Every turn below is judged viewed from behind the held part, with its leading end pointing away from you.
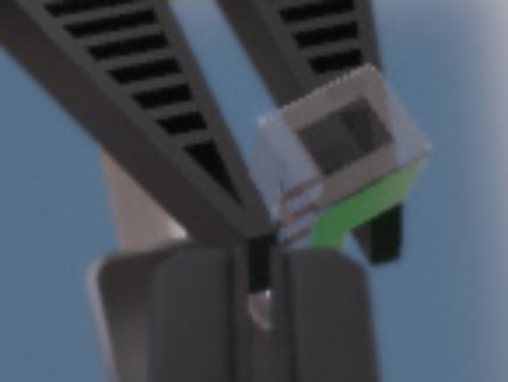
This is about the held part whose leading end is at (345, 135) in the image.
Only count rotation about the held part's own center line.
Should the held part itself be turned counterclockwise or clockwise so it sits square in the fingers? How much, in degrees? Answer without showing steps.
16° counterclockwise

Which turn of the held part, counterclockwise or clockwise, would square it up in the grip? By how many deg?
16° counterclockwise
